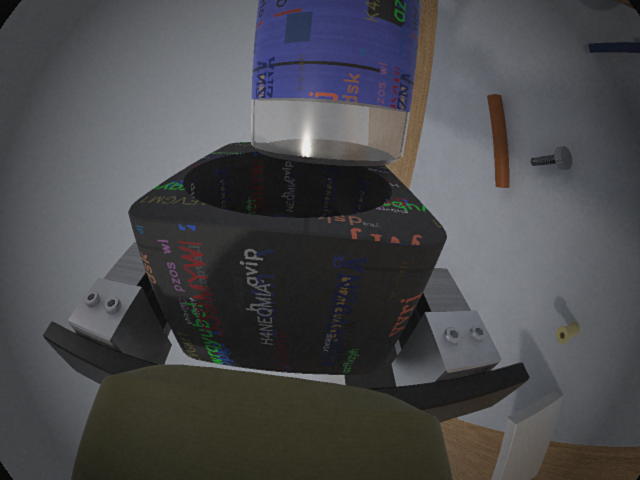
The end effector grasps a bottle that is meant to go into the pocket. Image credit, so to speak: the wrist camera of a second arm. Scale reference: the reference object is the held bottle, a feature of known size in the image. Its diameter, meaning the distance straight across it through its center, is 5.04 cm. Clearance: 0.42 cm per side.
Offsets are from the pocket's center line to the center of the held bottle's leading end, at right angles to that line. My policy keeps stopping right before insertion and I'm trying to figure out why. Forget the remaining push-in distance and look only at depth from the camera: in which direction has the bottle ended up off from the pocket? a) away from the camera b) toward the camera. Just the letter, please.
a

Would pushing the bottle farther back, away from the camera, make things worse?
Yes

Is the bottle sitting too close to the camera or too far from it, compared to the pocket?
Too far

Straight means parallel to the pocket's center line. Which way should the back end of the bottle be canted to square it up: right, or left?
It should be canted right.

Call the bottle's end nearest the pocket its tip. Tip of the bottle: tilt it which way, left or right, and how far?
3° to the left

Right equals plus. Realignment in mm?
-11.0 mm

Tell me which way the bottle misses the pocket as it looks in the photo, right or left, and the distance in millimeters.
Right, 11.0 millimeters
